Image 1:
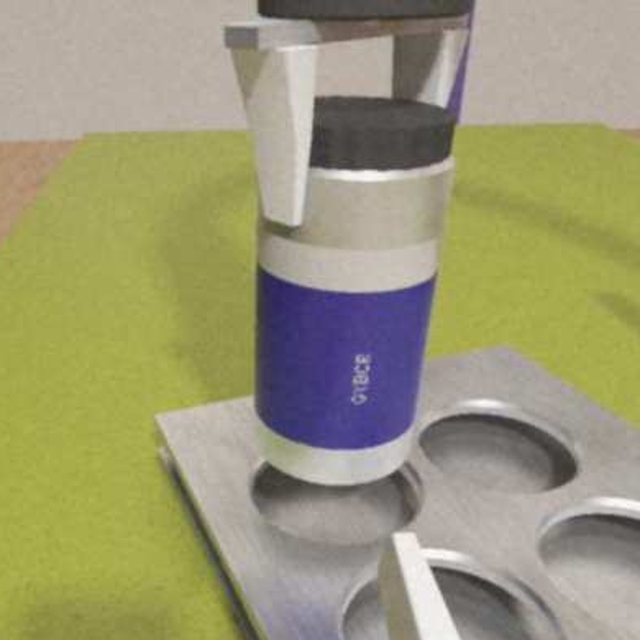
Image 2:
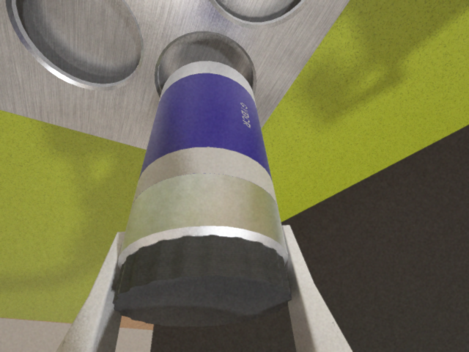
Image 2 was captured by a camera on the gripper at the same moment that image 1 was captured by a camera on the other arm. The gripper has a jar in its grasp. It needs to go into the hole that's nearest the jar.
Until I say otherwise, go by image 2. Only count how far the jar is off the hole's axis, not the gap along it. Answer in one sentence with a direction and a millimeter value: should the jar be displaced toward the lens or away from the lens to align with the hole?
It should be displaced 2.8 mm toward the lens.

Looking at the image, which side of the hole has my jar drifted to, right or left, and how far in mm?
Right, 1.5 mm

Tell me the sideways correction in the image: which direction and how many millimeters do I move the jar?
Left, 1.5 mm
